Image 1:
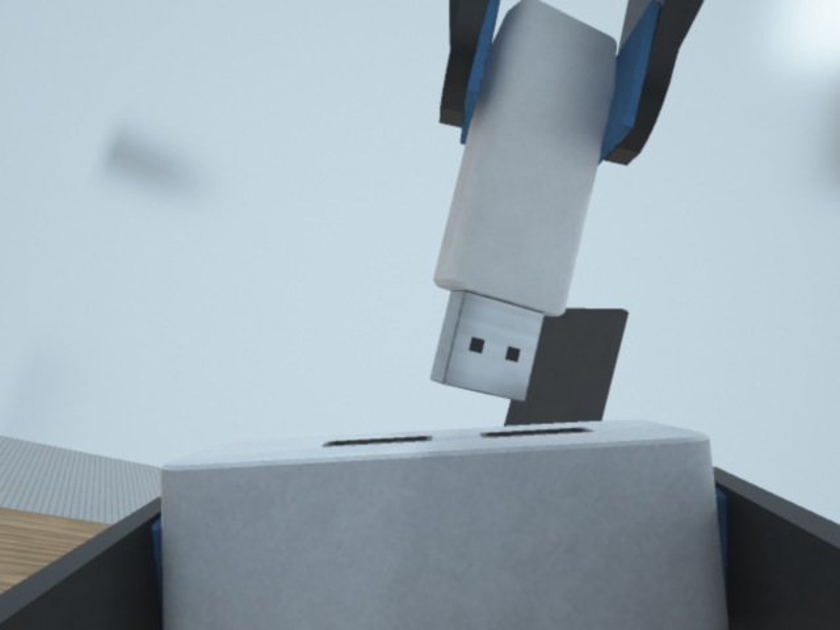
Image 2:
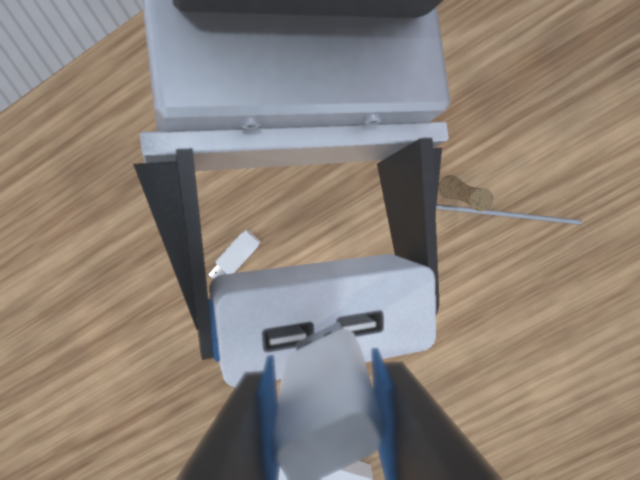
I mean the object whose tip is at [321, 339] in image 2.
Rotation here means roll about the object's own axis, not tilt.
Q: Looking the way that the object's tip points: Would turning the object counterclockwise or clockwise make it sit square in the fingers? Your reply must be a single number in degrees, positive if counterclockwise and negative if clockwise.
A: -23
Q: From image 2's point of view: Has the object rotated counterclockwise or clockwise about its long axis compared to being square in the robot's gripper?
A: counterclockwise
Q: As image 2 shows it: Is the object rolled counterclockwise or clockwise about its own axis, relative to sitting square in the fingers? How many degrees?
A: counterclockwise, 23°
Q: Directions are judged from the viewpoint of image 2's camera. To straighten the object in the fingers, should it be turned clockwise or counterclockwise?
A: clockwise
